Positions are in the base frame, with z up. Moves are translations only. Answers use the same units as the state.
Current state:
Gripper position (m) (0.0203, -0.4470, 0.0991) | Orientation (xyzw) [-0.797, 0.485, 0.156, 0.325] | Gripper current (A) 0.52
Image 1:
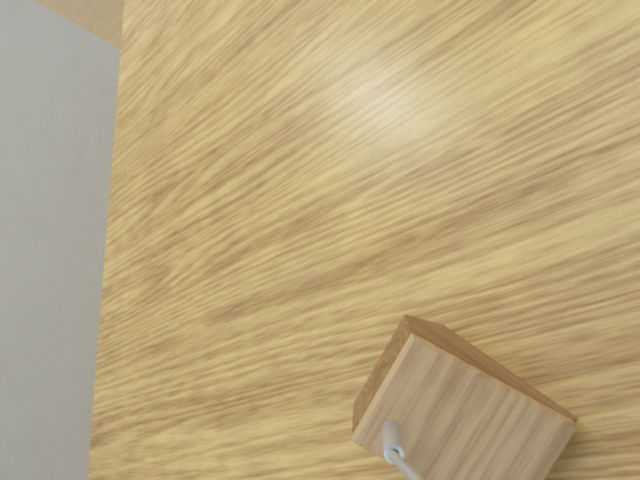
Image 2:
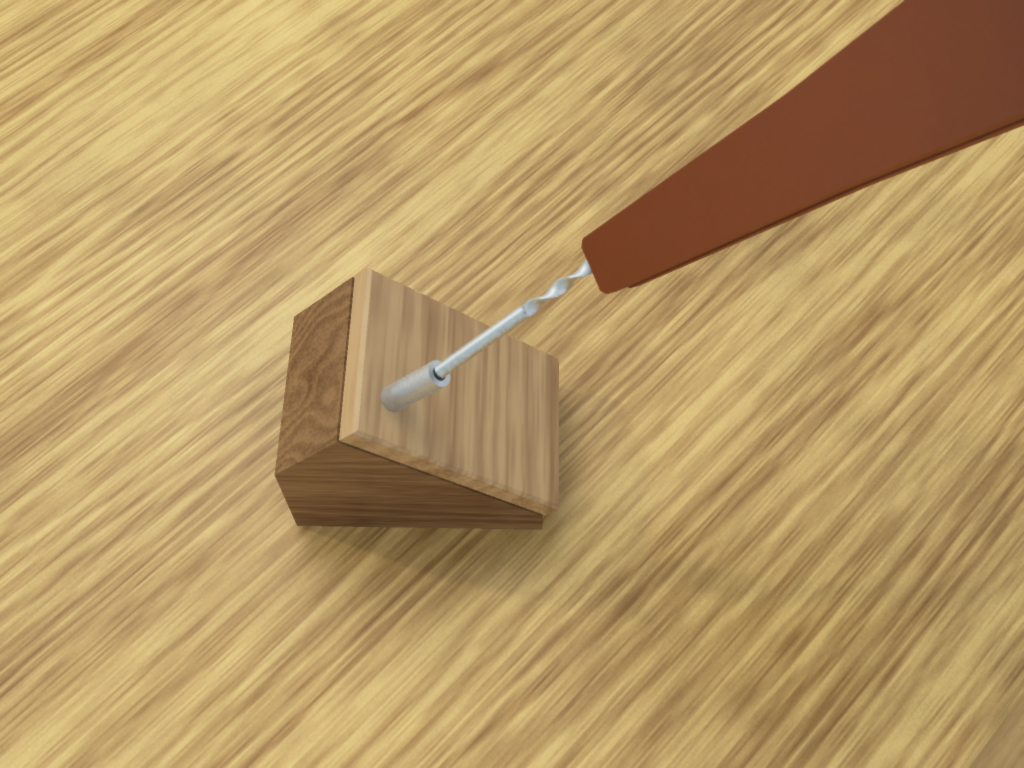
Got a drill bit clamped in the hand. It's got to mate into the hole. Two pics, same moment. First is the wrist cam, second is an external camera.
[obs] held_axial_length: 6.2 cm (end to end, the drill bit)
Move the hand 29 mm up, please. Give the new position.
(0.0203, -0.4470, 0.1281)

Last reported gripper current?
0.52 A
